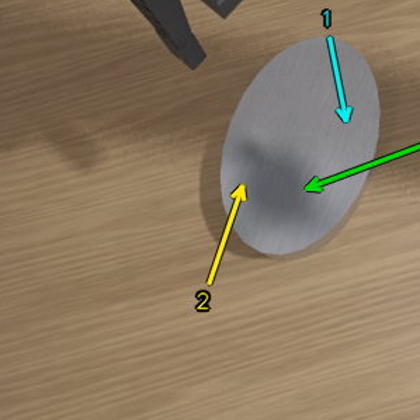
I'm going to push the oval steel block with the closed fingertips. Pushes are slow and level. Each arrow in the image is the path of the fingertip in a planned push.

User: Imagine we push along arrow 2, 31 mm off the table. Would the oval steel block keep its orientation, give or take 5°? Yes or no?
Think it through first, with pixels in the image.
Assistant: The push goes from (209, 282) to (242, 186).
In the image, it goes mostly up.
The center of mass is at (304, 153). Projected to the push's height, it's at (301, 146).
The push's line passes left of the center of mass.
Pushing up, left of the center of mass, turns it clockwise.
Answer: No
